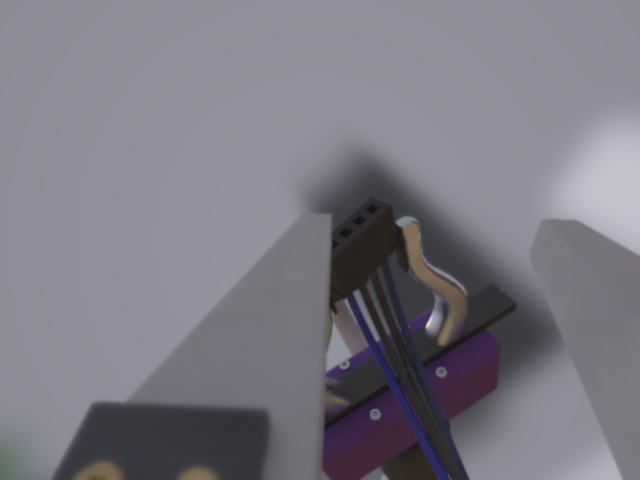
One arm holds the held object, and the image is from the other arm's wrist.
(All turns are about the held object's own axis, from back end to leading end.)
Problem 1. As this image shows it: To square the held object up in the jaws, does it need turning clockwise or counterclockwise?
clockwise
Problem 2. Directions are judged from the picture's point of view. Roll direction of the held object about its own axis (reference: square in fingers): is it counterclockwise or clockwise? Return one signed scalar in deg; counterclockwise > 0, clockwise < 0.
17
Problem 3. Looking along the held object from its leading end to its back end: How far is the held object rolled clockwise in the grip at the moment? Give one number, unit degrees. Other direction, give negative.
-17
